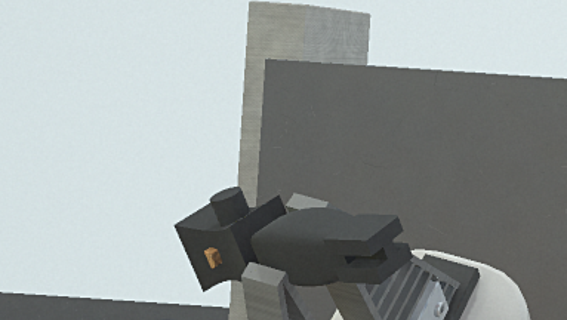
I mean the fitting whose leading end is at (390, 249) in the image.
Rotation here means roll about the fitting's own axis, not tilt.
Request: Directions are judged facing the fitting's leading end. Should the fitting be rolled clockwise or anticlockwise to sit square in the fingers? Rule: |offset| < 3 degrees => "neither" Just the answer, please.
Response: Anticlockwise
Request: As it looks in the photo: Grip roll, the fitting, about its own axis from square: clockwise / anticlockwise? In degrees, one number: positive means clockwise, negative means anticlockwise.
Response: 25
